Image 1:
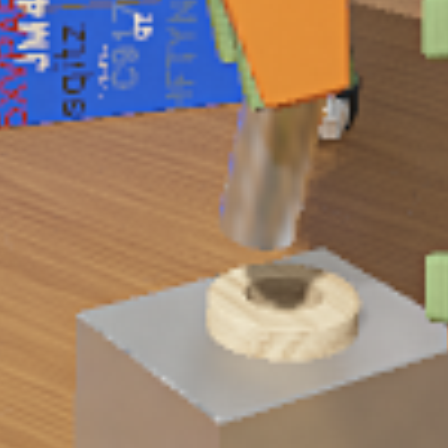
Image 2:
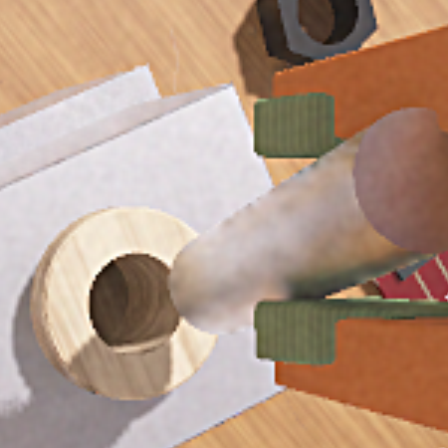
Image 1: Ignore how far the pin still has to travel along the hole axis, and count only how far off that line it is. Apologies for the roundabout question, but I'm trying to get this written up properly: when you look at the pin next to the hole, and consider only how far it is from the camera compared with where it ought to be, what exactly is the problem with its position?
It's too close to the camera
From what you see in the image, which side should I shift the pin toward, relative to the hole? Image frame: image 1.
The right
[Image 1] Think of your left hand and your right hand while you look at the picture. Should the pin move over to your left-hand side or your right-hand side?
It should move over to the right-hand side.
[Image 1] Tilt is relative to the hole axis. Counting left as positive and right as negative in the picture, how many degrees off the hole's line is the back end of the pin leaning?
-8°
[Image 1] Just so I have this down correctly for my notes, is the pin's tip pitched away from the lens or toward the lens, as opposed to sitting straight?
Away
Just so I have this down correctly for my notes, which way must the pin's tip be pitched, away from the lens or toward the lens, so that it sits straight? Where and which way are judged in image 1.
Toward
